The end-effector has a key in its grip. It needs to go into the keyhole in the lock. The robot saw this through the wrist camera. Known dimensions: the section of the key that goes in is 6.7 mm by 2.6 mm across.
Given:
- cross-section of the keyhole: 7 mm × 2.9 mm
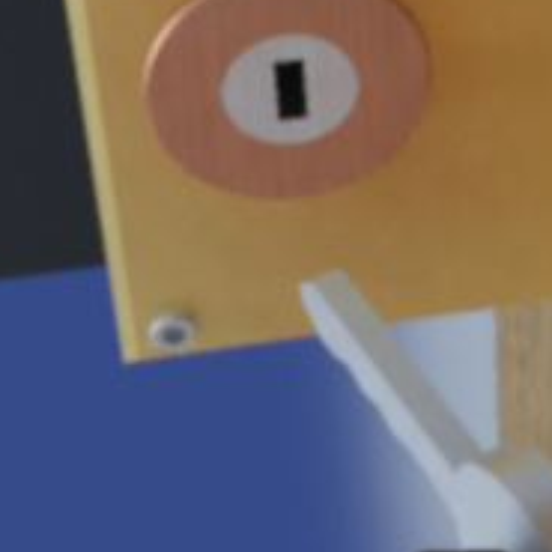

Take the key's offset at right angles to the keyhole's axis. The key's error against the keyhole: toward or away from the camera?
Toward
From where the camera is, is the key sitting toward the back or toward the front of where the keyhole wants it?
front
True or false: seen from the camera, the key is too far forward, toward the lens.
True
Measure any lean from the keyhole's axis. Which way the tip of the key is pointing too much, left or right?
It points too much to the left.
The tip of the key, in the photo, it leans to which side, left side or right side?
left
